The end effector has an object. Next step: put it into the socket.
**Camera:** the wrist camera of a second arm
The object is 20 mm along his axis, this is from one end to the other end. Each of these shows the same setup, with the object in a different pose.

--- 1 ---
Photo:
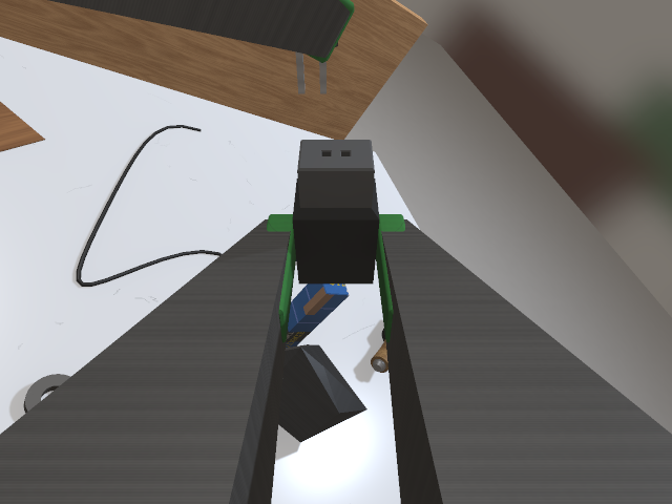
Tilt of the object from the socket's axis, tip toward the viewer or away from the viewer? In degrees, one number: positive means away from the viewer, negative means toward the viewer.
0.9
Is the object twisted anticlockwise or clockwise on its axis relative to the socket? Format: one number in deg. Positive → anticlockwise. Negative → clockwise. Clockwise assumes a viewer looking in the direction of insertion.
1.3
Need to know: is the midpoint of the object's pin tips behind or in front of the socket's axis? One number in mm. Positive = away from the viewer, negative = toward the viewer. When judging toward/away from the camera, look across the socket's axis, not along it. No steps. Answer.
0.2
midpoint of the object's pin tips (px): (312, 92)
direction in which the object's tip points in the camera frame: [0.00, 0.68, 0.73]
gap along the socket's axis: 11.3 mm

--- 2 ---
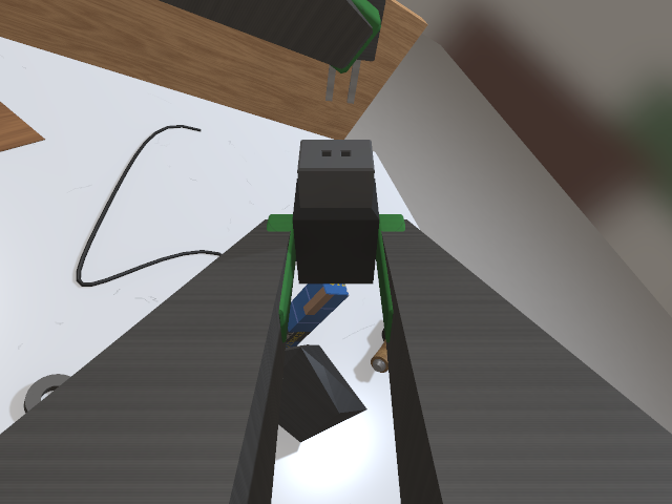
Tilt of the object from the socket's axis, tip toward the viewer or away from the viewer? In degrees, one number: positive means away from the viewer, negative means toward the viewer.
2.9
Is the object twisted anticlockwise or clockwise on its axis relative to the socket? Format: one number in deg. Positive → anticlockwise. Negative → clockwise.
0.0
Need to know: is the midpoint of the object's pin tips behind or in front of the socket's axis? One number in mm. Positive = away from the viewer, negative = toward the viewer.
-1.0
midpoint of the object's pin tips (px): (339, 100)
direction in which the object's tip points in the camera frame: [-0.12, 0.65, 0.75]
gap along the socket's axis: 10.5 mm

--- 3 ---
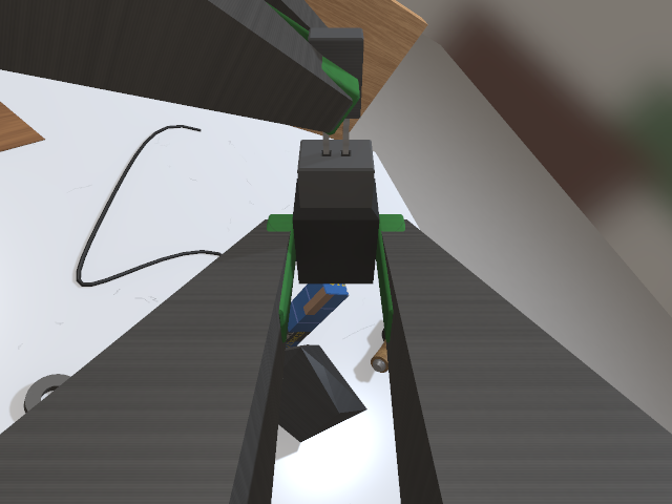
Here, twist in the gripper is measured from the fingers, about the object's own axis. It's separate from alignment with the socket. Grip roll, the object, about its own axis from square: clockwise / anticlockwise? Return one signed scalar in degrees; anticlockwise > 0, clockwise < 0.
0.0
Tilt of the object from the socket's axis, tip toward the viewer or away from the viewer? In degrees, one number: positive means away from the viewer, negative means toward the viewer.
0.0
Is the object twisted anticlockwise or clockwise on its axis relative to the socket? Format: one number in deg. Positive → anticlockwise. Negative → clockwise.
0.0
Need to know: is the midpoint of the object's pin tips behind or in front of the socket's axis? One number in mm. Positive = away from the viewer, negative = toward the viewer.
0.0
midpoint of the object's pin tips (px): (335, 152)
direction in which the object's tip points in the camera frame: [0.00, 0.69, 0.72]
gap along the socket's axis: 0.2 mm

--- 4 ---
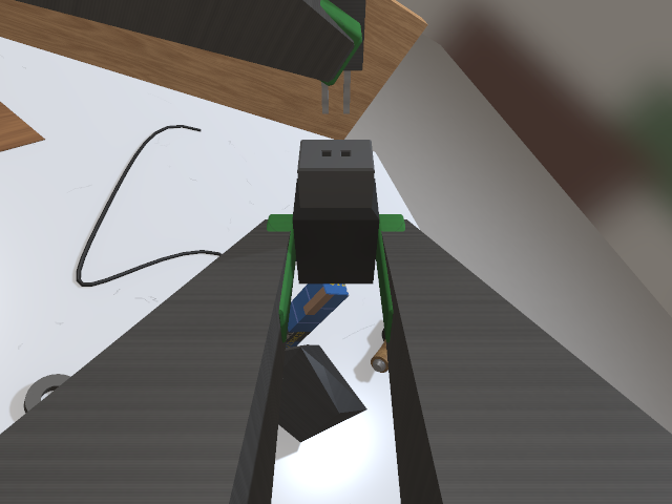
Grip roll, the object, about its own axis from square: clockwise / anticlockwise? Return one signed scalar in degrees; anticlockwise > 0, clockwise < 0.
0.0
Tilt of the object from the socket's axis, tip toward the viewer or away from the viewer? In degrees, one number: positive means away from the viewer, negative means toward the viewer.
0.4
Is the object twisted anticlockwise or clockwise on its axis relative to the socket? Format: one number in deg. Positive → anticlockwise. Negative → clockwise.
0.0
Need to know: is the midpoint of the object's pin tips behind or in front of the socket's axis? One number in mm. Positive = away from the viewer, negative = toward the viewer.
0.0
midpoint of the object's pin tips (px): (335, 112)
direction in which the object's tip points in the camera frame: [0.00, 0.69, 0.73]
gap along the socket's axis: 7.9 mm

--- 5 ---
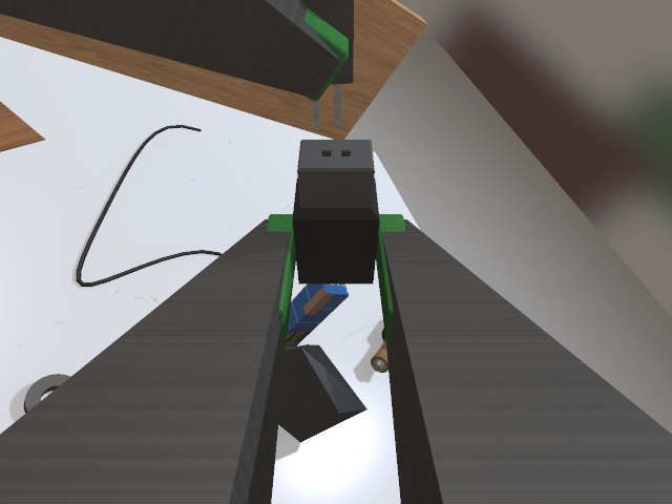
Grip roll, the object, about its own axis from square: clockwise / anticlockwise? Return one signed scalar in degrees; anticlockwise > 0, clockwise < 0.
5.7
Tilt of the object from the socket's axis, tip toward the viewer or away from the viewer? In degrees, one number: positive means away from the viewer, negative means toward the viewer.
-0.1
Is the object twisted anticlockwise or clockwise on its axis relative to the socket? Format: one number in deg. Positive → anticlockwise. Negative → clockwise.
3.5
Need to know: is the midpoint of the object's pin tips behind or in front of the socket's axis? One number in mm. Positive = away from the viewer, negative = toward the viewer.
-2.9
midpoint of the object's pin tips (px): (327, 125)
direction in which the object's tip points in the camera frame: [0.02, 0.69, 0.72]
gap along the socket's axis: 7.1 mm

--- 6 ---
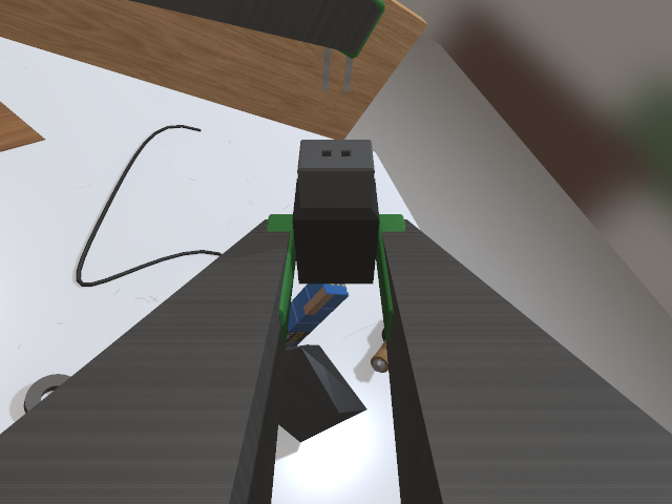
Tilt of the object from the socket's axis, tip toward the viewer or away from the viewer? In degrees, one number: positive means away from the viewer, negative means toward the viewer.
-9.9
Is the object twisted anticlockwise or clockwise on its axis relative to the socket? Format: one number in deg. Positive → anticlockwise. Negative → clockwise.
-1.9
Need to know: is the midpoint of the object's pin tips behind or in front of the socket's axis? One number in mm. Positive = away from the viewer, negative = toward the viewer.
1.5
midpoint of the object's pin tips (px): (336, 90)
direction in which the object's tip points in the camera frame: [-0.07, 0.80, 0.59]
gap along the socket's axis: 10.9 mm

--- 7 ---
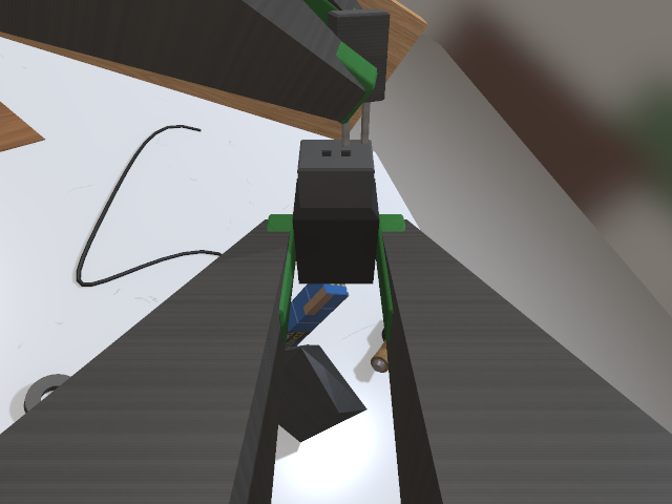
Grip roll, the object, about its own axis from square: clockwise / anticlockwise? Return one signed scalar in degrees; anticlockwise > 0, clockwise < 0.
27.7
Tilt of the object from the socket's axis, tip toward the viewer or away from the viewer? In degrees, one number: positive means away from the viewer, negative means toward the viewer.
-9.6
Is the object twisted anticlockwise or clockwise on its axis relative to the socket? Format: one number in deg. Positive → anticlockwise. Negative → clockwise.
18.0
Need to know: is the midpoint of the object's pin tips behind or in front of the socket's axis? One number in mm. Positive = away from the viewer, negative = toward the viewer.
-1.4
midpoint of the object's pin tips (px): (355, 144)
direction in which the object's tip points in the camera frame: [0.00, 0.80, 0.60]
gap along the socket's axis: 2.7 mm

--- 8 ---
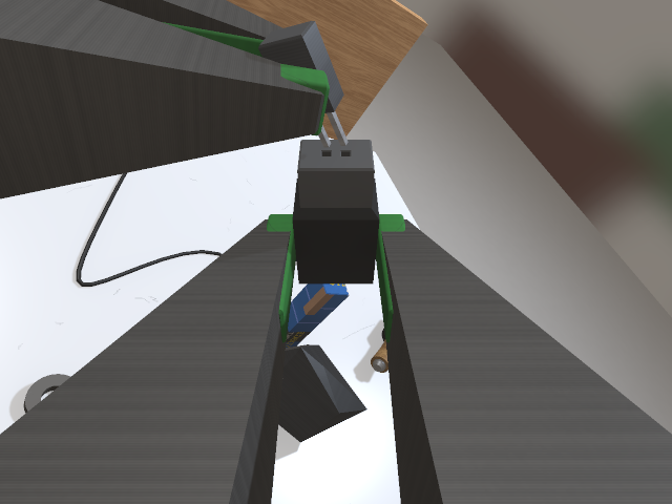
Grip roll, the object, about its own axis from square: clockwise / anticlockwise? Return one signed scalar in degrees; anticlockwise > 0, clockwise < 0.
-29.1
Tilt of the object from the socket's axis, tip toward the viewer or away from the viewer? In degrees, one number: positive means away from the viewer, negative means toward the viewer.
1.8
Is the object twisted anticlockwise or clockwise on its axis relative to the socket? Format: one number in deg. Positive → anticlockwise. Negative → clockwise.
-22.5
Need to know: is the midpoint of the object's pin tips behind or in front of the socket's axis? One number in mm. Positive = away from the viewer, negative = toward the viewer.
0.2
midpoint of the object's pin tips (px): (335, 144)
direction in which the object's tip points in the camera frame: [0.36, 0.62, 0.69]
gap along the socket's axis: 1.6 mm
